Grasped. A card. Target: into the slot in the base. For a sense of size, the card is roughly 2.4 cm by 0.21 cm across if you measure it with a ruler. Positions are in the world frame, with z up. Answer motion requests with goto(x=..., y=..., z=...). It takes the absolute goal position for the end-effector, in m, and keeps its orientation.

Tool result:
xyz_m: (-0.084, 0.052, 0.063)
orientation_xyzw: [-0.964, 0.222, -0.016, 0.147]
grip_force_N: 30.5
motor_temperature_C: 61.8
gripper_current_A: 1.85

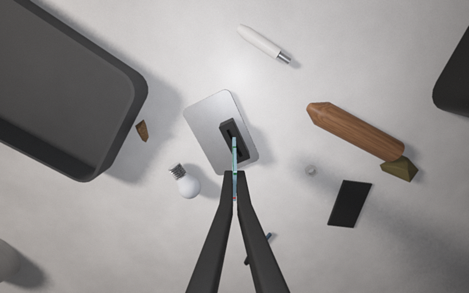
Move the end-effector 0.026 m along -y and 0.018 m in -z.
goto(x=-0.084, y=0.026, z=0.045)
